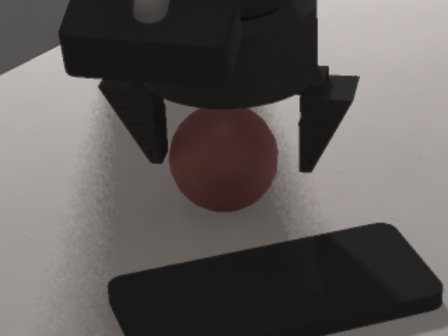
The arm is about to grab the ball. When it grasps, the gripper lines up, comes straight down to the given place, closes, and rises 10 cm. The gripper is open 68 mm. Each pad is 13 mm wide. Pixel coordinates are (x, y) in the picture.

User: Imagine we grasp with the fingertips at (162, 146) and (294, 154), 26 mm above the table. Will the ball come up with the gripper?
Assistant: Yes.
